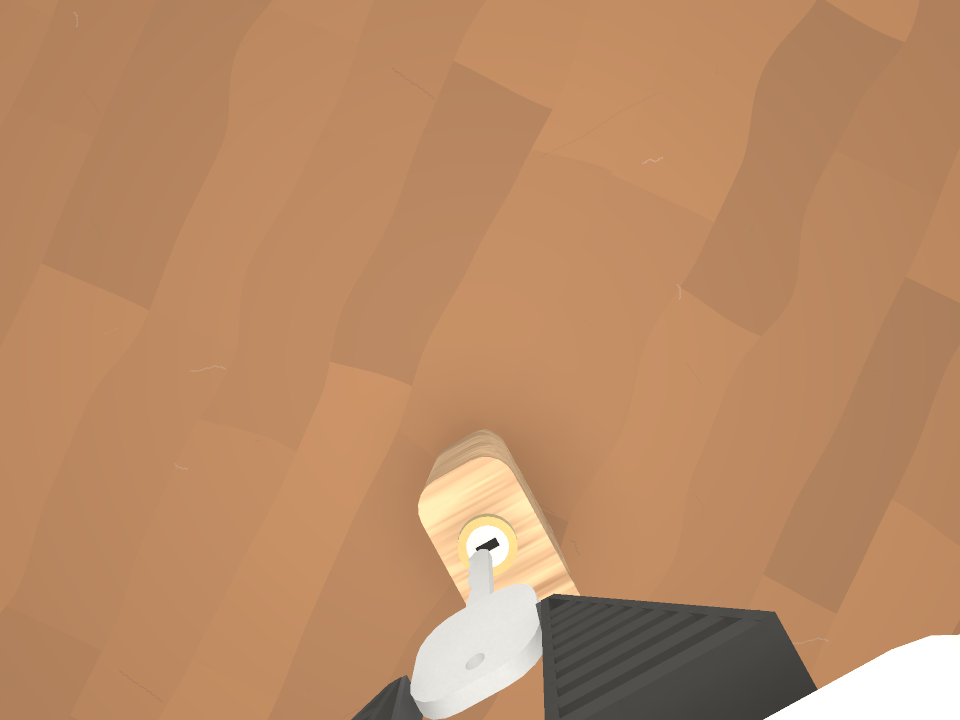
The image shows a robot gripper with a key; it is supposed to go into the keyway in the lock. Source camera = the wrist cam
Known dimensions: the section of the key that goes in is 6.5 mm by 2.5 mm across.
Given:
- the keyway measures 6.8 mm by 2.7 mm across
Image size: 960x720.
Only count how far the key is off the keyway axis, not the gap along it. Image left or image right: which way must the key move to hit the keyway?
Image right
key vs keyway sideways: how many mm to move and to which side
2.3 mm, right
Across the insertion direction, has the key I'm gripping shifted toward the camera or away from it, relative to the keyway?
It has shifted away from the camera.
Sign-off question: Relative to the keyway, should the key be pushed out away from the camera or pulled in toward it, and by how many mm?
In toward the camera, 1.2 mm
